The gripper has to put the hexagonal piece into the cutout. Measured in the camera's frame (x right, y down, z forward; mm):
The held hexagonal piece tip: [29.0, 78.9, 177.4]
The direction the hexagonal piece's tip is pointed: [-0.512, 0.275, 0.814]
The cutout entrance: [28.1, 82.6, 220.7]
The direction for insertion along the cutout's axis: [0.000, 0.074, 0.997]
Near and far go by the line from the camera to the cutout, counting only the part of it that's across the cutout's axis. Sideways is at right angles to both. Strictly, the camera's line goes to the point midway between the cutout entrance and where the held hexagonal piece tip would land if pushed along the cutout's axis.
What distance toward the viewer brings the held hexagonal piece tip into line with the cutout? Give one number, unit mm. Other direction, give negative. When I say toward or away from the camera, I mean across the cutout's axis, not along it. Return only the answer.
-0.1

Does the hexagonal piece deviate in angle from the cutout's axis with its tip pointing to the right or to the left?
left

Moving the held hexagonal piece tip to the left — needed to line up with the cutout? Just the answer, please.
yes
